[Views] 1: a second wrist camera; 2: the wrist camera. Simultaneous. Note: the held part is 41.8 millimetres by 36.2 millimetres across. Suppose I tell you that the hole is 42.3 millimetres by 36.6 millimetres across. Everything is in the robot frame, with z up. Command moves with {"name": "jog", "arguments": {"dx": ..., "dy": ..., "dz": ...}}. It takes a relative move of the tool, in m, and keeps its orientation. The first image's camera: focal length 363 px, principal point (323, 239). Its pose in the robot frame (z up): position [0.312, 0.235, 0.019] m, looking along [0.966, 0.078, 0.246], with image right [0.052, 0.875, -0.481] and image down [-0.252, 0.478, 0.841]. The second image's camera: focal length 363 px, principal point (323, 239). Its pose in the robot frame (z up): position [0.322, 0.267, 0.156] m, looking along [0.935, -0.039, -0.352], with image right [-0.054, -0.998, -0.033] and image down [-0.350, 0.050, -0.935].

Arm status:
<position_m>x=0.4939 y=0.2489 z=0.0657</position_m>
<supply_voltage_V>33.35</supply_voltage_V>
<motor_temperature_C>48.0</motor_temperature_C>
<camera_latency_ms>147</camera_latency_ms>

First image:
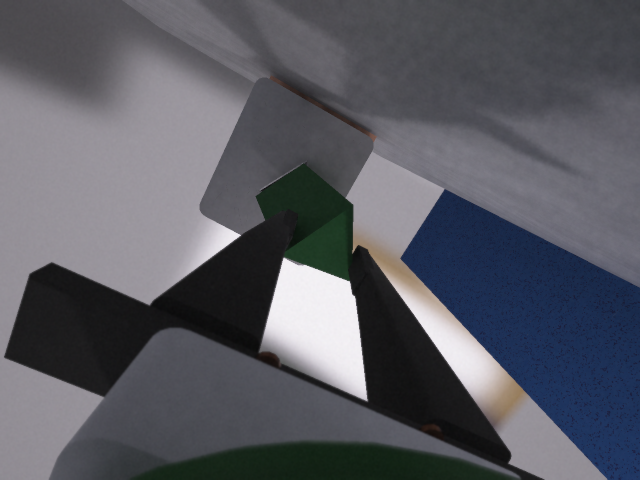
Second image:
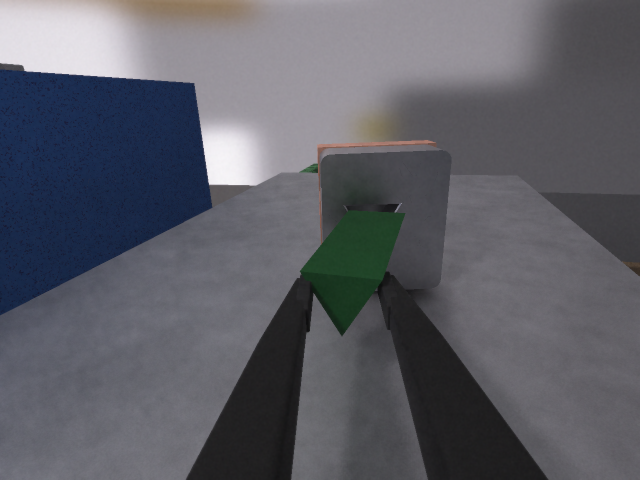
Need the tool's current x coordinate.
0.4939 m
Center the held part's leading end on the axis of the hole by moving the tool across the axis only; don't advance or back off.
{"name": "jog", "arguments": {"dx": 0.0000, "dy": 0.0001, "dz": 0.0000}}
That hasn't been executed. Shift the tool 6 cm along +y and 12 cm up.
{"name": "jog", "arguments": {"dx": 0.0000, "dy": 0.0600, "dz": 0.1200}}
